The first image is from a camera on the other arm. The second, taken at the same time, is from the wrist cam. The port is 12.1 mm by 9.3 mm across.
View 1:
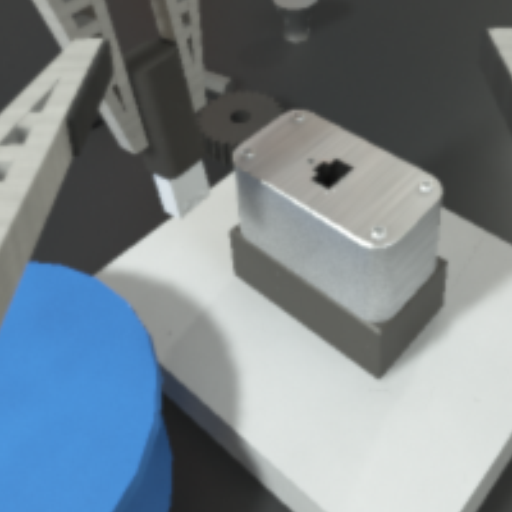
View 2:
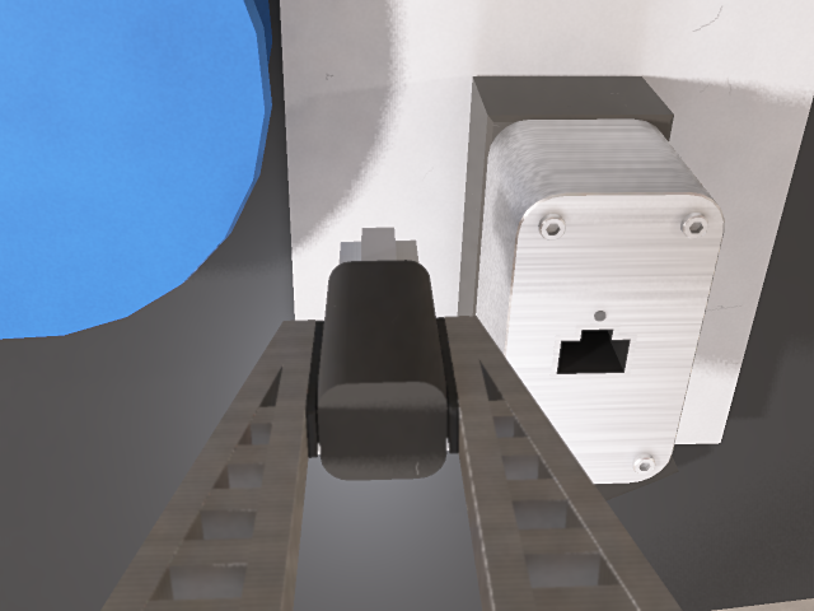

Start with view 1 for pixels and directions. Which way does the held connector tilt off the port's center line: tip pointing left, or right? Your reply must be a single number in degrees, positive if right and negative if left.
6
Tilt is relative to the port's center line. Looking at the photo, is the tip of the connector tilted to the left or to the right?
To the right.
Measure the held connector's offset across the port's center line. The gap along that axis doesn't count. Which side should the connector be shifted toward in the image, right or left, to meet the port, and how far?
Right, 42.1 mm
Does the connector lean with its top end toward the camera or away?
away
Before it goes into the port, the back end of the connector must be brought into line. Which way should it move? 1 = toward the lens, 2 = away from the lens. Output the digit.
1
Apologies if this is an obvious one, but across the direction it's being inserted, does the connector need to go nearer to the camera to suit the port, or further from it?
further
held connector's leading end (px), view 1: [188, 203]
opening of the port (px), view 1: [332, 173]
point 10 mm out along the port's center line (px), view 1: [332, 148]
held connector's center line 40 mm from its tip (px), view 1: [153, 85]
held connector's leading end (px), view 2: [378, 260]
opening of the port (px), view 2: [593, 356]
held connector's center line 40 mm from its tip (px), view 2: [382, 390]
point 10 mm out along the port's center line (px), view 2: [607, 392]
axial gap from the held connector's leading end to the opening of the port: 3.0 mm
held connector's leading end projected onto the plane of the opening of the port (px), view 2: [378, 250]
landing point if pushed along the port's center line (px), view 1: [189, 211]
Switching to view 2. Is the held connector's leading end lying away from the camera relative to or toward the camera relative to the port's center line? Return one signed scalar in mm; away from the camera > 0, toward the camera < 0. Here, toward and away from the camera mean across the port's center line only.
-31.4
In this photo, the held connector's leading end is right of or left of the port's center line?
left
